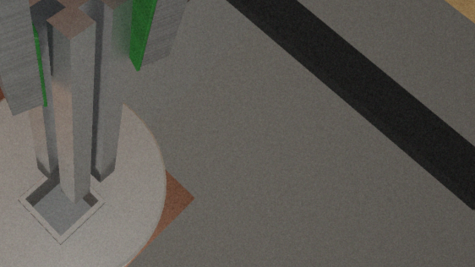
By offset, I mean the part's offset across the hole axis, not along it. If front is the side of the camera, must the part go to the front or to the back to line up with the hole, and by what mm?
To the front, 7.0 mm.

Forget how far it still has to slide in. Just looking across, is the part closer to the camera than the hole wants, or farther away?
farther away

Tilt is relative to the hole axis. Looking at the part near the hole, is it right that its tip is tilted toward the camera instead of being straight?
Yes

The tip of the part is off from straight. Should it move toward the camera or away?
away

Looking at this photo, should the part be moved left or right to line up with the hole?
It should be moved left.

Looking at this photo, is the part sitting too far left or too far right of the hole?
It's sitting too far right.

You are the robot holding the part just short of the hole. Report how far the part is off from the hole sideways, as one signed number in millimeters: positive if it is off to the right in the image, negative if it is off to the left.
+5.4 mm

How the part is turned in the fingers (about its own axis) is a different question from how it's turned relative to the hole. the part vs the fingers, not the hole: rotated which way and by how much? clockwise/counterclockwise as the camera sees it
counterclockwise, 20°

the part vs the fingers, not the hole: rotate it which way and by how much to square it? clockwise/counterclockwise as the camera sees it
clockwise, 20°

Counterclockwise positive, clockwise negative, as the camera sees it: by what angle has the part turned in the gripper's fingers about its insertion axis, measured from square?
20°
